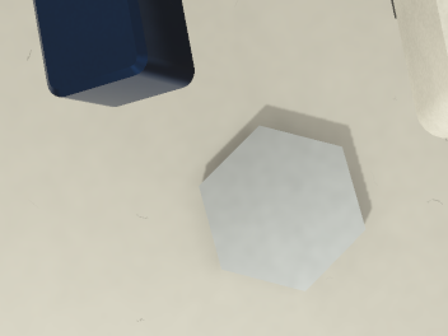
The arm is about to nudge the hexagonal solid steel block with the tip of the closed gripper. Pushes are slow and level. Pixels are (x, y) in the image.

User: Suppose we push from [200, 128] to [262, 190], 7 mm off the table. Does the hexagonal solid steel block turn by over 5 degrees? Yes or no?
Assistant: No
